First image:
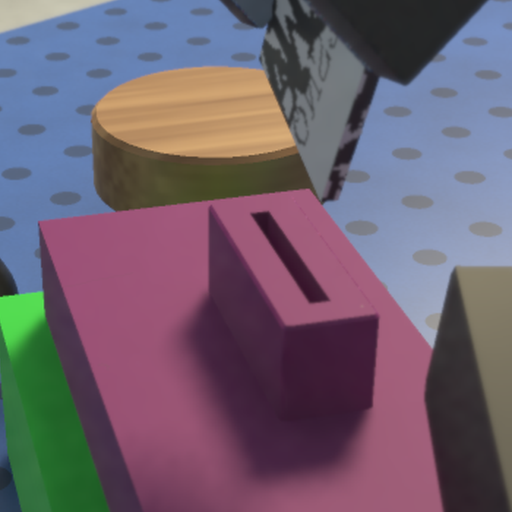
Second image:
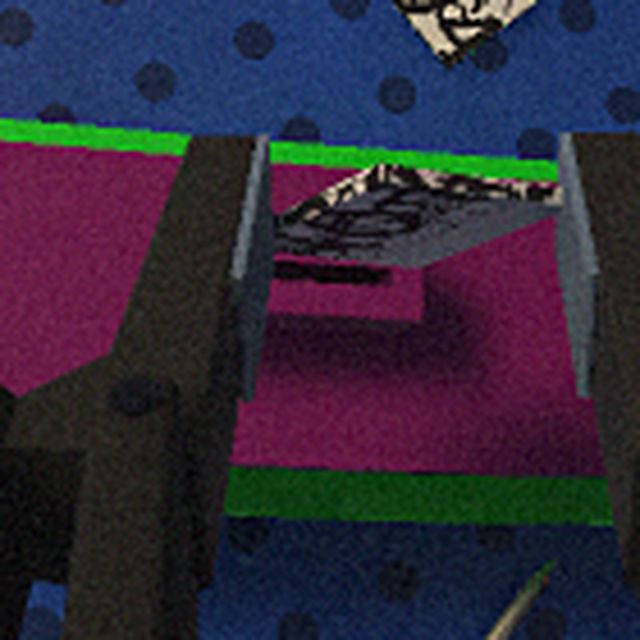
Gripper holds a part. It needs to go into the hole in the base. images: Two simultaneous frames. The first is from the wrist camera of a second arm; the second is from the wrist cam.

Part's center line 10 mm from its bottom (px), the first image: (316, 60)
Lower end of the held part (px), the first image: (296, 128)
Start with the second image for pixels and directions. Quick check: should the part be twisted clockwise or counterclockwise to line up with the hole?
clockwise
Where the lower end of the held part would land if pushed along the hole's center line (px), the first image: (291, 261)
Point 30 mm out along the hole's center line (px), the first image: (296, 16)
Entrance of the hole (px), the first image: (288, 254)
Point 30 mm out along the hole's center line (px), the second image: (332, 230)
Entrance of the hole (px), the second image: (300, 271)
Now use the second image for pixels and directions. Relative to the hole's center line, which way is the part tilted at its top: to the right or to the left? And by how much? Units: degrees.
Right, 21°
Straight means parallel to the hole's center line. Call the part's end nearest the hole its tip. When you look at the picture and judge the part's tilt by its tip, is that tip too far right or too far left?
The tip is too far left.
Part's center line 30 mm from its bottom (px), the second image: (470, 190)
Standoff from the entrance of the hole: 17.4 mm
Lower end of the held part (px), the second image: (332, 251)
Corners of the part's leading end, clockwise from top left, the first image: (258, 60), (274, 59), (337, 201), (320, 203)
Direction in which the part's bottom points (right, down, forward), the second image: [-0.55, 0.32, 0.77]
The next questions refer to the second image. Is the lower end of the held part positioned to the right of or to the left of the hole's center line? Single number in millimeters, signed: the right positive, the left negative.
1.8
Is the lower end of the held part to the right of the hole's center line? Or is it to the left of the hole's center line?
Right
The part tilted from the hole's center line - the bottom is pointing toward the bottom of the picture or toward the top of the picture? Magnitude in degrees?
Down, 4°
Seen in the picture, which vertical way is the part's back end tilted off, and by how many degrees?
Up, 4°
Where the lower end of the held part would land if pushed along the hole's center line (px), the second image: (314, 273)
